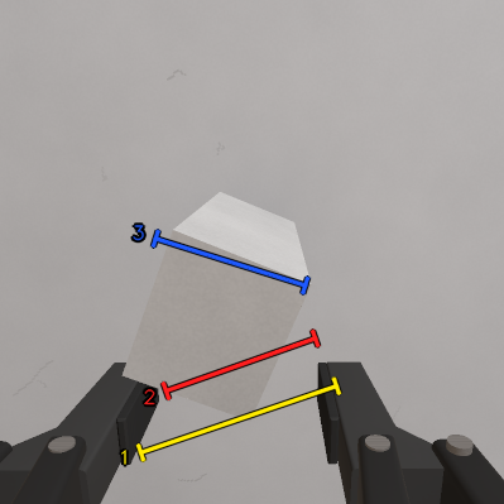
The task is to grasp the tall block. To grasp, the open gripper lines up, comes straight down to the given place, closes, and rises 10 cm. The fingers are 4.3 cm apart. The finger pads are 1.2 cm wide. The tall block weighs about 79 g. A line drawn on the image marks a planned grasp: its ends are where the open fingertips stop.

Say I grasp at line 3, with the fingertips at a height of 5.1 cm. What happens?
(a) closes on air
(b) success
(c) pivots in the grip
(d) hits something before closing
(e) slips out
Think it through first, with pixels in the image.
Open fingertips: (155, 238) and (305, 285)
Way in: clear.
The fingers overlap it by 3.5 cm from their tips.
Width at the pads: 2.9 cm
Once gripped, the pads press on it head-on.
Weight: about 79 g
Center of mass: (231, 278), 0.7 cm horizontally from the middle of where it's gripped
The pads can hold that.
Answer: b
